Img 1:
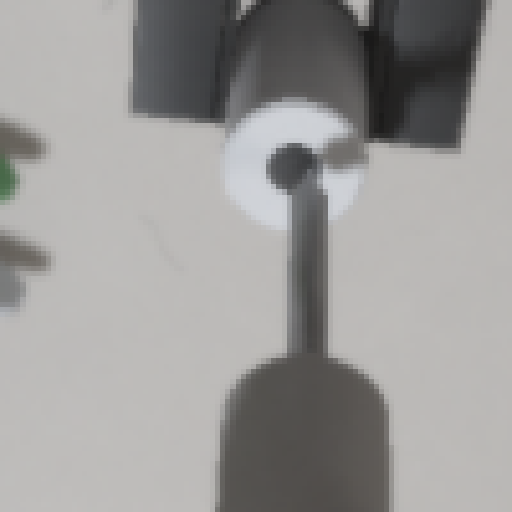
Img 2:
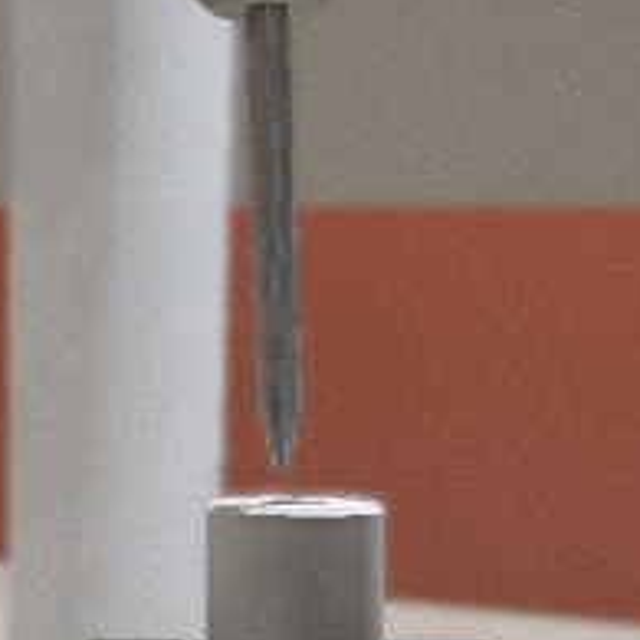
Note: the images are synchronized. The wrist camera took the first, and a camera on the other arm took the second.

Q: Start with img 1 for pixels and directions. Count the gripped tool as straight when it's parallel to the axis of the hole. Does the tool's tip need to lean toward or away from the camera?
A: It needs to lean away from the camera.
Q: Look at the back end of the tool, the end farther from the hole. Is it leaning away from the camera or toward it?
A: Away
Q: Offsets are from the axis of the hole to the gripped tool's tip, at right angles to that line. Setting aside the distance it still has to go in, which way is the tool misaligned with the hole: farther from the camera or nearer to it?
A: Nearer
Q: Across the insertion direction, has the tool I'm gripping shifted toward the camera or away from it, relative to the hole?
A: It has shifted toward the camera.
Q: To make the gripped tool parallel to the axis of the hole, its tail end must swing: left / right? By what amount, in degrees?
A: 1 degree left
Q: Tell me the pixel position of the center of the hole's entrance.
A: (294, 169)
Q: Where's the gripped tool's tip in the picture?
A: (308, 170)
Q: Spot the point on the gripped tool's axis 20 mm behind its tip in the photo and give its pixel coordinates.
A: (306, 318)
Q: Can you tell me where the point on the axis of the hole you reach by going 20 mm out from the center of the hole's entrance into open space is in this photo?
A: (289, 290)
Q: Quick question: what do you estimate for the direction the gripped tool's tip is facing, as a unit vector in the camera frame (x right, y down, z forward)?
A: [0.03, -0.54, 0.84]
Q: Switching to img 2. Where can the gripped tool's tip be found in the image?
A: (281, 478)
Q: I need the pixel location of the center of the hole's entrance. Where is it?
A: (294, 502)
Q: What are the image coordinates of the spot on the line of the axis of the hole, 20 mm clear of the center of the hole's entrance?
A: (297, 187)
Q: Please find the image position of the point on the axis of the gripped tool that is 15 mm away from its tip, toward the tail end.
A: (274, 242)
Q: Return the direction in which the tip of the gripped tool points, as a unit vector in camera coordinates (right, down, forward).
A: [0.02, 1.00, -0.07]
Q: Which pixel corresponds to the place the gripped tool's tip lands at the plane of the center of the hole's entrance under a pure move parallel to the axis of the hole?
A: (281, 503)
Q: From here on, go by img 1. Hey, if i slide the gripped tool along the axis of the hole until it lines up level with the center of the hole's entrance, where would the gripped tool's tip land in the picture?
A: (309, 161)
